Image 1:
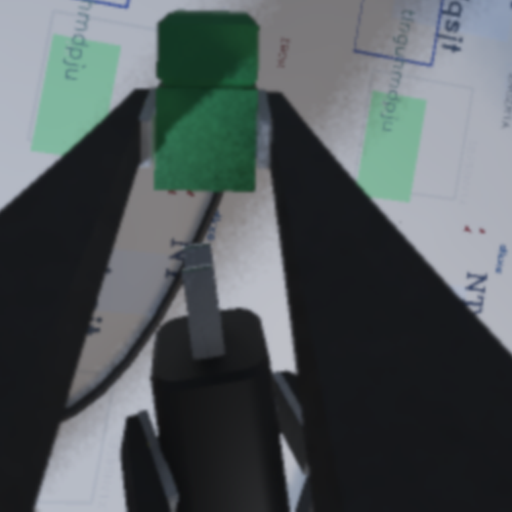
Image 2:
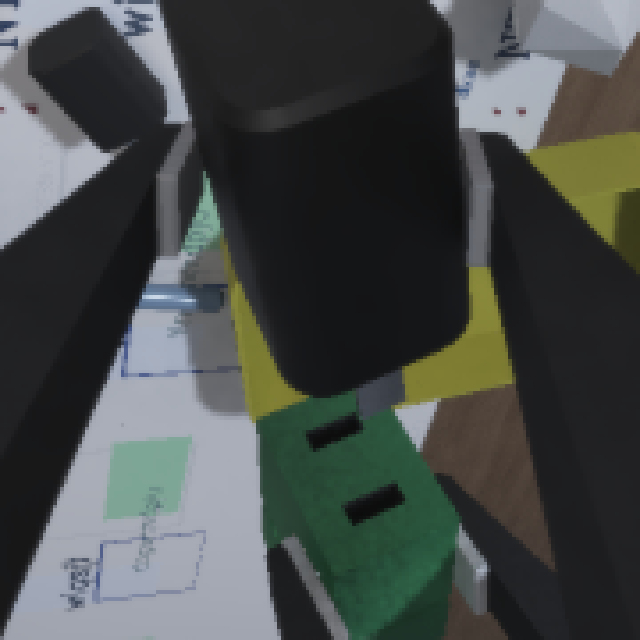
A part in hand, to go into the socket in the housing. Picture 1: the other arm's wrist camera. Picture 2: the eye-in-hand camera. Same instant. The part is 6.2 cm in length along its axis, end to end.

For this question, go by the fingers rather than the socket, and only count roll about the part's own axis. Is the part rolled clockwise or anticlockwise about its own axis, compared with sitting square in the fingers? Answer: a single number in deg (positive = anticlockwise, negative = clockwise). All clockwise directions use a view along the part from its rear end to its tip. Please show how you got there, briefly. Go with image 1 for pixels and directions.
Across its tip, its midline runs from [181, 257] to [211, 252]
Square in the fingers, that would run from [183, 259] to [210, 250]
So it's rolled about 24° anticlockwise
=> 24
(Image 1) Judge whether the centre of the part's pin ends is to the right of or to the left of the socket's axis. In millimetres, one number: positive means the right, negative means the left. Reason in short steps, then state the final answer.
Tip at [196, 255], socket at [206, 171]
Gap along the axis ≈ 18.2 mm
Pushed straight in, it lands at [198, 168]
Its miss has a component of 8.2 px to the left
Scale that way ≈ 4.85 px/mm
Offset = 8.2 / 4.85 = 1.7 mm
=> -1.7
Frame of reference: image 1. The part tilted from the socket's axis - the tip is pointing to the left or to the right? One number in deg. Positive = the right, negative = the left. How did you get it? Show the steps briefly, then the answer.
Tip at [196, 255]
50 mm back along its center line: [228, 491]
If it were straight, that would be at [191, 486]
The difference has a component of 36.8 px to the right
At about 4.74 px/mm, that's 36.8 / 4.74 = 7.8 mm
Its rear end leans asin(7.8 / 50) = 9° that way, so its tip points to the left
=> -9
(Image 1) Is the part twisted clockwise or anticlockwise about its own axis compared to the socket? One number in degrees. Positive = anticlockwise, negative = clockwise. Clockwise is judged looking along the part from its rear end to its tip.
-3
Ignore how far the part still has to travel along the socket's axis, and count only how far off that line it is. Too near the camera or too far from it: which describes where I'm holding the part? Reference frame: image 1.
Too far from it.
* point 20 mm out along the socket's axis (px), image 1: [204, 266]
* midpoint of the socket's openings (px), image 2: [354, 466]
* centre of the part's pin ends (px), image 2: [362, 368]
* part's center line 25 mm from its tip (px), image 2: [341, 249]
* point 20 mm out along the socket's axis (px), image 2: [356, 373]
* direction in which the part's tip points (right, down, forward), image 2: [0.10, 0.76, 0.64]
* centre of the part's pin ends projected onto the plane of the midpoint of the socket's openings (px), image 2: [360, 453]
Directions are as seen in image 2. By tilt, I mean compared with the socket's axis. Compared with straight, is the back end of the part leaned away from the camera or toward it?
Toward the camera
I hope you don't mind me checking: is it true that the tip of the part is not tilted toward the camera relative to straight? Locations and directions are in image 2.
Yes
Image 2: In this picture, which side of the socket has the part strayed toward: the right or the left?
It has strayed toward the right.
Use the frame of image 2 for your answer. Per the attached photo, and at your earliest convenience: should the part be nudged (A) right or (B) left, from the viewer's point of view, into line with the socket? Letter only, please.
B
